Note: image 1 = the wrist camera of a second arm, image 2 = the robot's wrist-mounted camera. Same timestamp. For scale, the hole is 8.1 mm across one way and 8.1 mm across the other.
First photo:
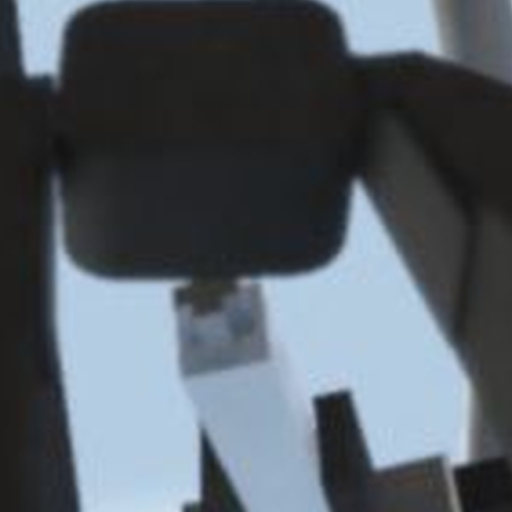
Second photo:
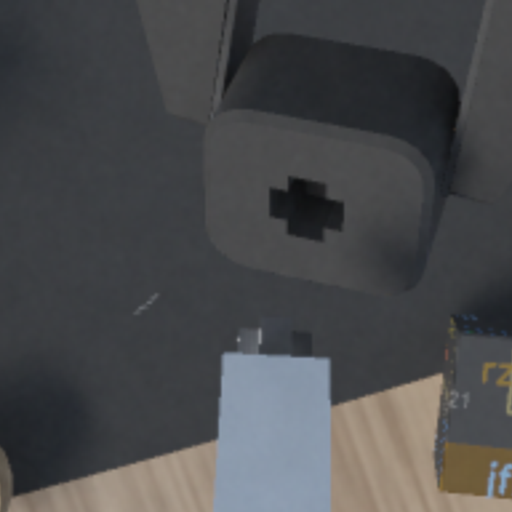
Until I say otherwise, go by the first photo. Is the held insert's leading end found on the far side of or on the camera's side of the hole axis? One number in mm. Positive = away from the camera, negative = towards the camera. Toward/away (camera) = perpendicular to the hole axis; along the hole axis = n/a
3
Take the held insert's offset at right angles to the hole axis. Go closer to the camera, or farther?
Closer.
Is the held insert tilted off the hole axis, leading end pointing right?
No
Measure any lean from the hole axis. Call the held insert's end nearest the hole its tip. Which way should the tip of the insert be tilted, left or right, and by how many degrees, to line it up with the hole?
Right, 15 degrees
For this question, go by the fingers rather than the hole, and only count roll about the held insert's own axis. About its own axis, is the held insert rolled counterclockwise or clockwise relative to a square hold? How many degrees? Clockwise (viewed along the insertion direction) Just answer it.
Clockwise, 3 degrees
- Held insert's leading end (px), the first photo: (204, 290)
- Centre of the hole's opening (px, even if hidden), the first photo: (194, 200)
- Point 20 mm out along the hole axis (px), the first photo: (190, 330)
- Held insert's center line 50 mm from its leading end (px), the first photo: (293, 497)
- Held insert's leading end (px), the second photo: (274, 340)
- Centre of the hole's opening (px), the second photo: (306, 209)
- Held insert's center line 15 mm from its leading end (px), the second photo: (270, 460)
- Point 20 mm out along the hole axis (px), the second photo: (250, 339)
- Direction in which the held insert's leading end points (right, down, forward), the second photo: [0.10, -0.69, 0.72]
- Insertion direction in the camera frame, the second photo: [0.36, -0.65, 0.67]
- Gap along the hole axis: 17 mm
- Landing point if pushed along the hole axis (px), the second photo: (318, 233)
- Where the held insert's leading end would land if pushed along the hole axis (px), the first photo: (209, 179)
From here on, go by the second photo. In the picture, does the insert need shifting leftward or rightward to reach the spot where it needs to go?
It needs shifting leftward.
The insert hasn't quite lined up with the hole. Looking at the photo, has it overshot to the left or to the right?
It has overshot to the right.
